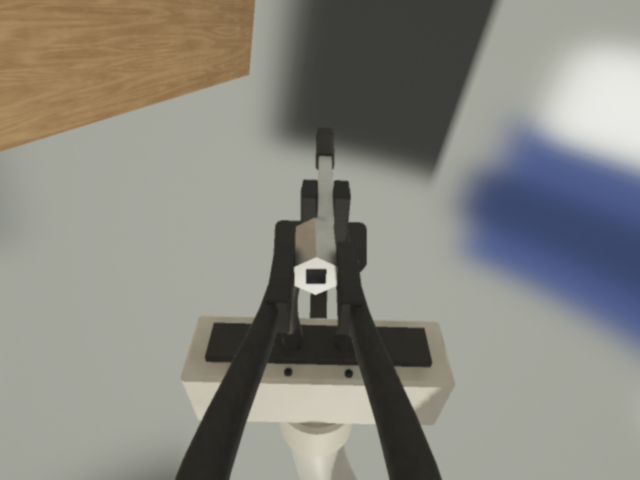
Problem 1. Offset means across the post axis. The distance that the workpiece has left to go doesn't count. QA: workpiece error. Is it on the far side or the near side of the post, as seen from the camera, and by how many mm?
Far side, 1.0 mm
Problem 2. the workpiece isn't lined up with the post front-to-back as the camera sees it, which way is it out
back, away from the camera
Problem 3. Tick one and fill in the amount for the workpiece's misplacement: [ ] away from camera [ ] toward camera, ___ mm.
Away from camera, 1.0 mm
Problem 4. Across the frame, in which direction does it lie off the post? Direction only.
left
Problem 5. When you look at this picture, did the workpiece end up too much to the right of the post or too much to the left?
left
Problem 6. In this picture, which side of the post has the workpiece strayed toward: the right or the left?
It has strayed toward the left.
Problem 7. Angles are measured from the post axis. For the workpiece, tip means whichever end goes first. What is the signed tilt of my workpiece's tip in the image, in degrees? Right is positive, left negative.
-2°
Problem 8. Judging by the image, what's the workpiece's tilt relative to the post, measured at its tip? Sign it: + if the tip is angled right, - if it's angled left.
-2°
